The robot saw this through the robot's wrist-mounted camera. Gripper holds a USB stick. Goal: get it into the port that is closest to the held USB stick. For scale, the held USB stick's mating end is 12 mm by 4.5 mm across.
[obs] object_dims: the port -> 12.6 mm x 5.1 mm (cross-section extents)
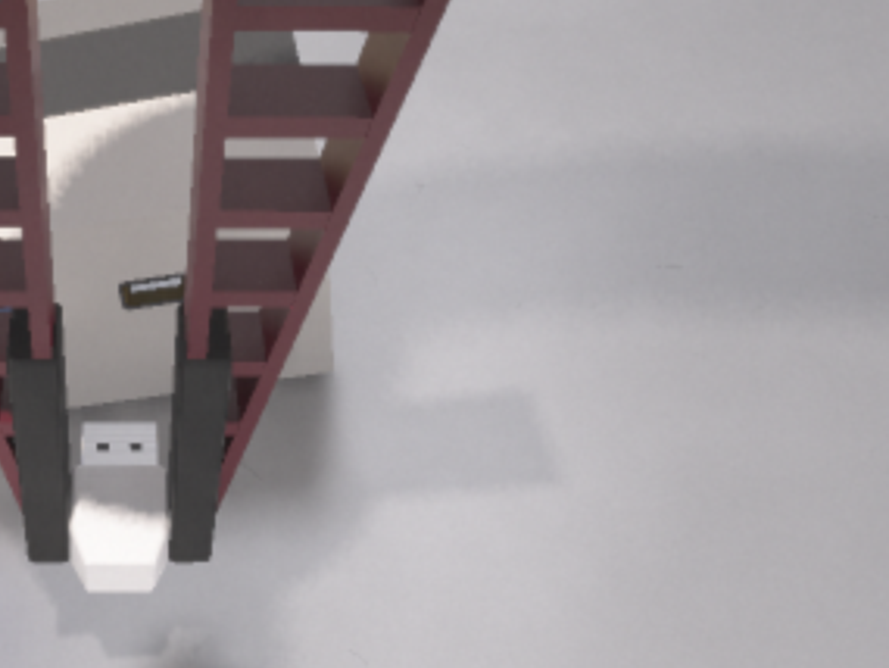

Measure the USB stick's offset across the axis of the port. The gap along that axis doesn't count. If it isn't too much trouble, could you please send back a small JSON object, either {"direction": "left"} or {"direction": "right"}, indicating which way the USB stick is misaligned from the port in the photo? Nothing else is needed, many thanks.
{"direction": "left"}
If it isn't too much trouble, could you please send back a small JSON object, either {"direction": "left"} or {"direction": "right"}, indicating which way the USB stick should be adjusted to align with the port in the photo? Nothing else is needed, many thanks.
{"direction": "right"}
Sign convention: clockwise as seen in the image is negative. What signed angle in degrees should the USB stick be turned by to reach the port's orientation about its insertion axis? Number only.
11
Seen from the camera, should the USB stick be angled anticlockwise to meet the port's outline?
Yes
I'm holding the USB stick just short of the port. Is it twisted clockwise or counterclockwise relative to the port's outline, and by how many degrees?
Clockwise, 11 degrees.
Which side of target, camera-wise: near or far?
Near.
